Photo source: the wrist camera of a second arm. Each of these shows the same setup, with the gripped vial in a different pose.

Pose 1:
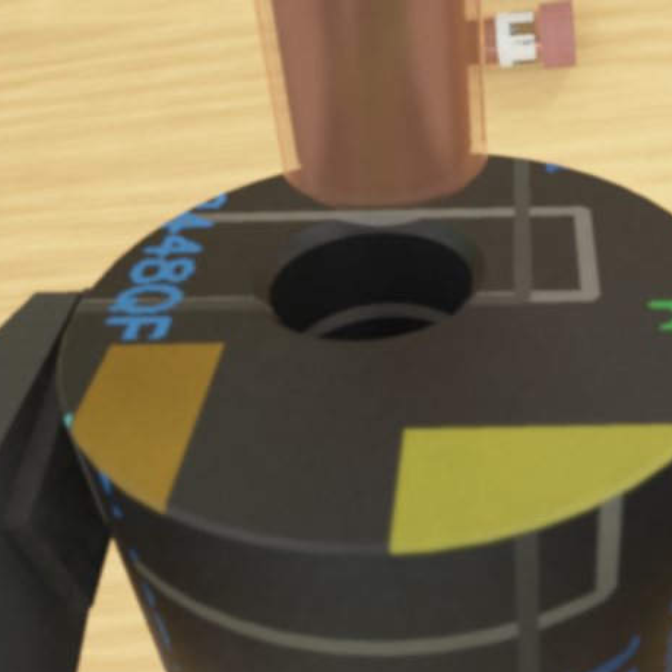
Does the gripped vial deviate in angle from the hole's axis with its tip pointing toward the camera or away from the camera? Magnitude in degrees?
toward, 0.5°
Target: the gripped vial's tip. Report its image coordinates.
(386,166)
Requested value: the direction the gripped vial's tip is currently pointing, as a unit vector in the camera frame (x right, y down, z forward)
[0.01, 0.78, 0.63]

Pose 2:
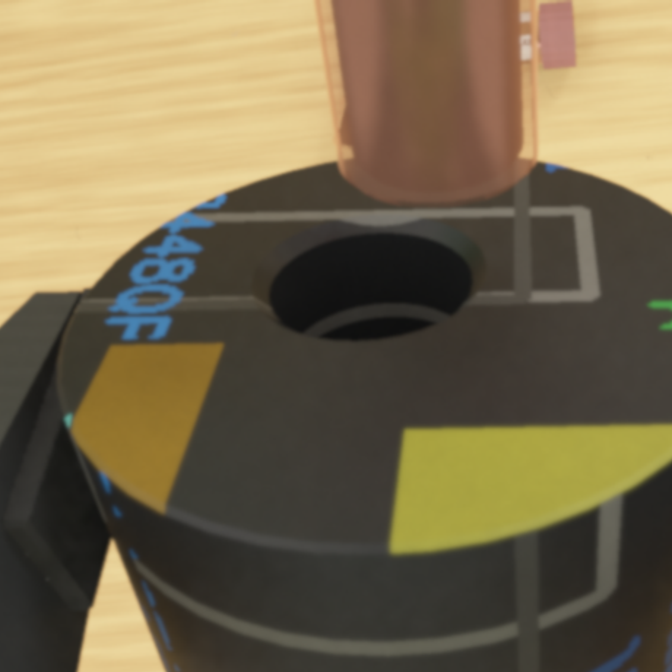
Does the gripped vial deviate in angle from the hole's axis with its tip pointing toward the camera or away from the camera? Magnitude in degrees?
0.0°
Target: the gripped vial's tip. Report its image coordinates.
(439,163)
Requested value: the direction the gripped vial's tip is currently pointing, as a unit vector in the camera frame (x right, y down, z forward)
[0.02, 0.77, 0.63]
